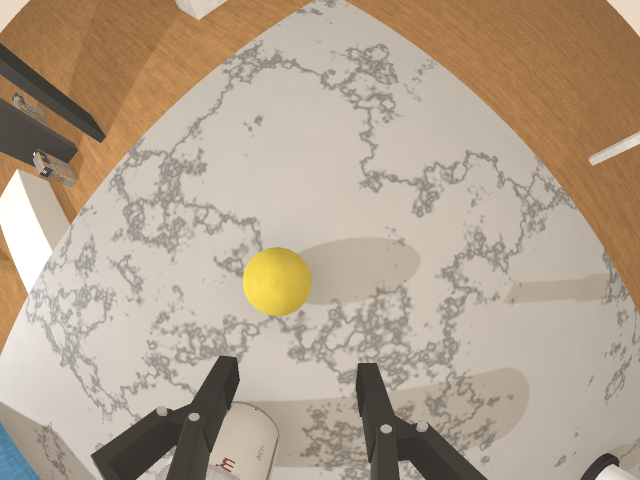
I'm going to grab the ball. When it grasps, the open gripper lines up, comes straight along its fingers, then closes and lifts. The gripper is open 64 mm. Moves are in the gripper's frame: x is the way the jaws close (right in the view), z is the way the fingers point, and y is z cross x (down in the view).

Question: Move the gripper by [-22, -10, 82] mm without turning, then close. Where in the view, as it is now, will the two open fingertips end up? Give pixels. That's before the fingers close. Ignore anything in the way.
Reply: [236, 293] and [318, 297]

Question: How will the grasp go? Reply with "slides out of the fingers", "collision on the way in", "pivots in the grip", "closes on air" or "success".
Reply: success
